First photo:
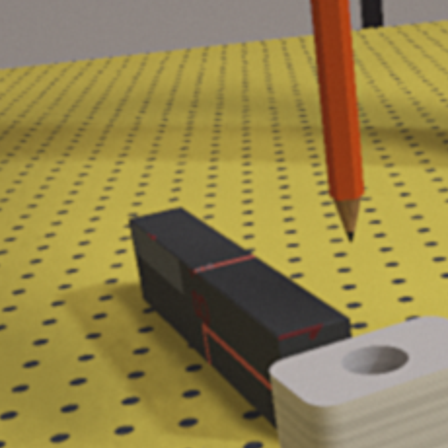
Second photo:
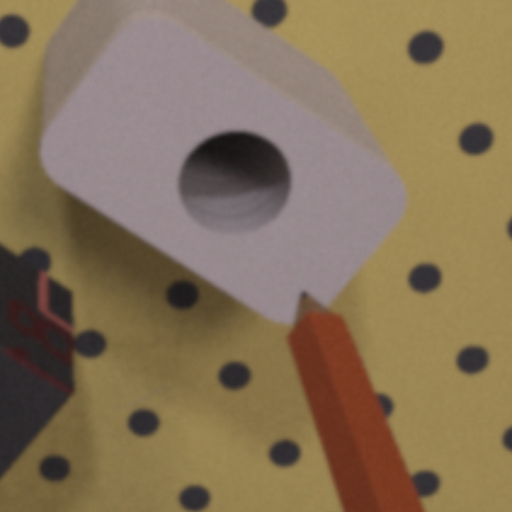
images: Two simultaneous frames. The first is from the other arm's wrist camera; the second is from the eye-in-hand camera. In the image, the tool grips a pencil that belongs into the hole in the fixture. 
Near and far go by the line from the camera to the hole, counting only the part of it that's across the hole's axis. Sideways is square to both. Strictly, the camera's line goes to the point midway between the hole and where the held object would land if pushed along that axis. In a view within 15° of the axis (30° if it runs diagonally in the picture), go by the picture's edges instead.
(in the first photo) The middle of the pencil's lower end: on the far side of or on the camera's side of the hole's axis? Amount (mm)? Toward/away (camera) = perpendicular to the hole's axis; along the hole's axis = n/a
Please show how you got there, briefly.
The first photo: leading end at (351, 242), hole at (374, 359)
The second photo: leading end at (303, 294), hole at (234, 183)
Let g be the gap along the axis, d the offset away from the first photo's camera, and s the offset to the right in the first photo
s ≈ -2.9 mm
In the first photo it looks 24.3 mm out along the axis: 0.9 g + 0.43 d = 24.3
In the second photo it looks 3.5 mm across the axis (right is positive): -0.99 d - 0.15 s = 3.5
Solving: g = 28.5 mm, d = -3.1 mm
=> 3.1 mm to the camera's side
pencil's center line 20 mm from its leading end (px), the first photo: (342, 144)
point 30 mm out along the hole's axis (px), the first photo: (364, 228)
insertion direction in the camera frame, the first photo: [0.09, 0.89, 0.44]
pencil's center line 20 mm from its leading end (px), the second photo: (340, 393)
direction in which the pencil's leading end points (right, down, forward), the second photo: [0.02, -0.30, 0.95]
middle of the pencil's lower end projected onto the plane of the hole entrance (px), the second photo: (265, 191)
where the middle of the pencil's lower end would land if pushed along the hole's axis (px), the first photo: (362, 367)
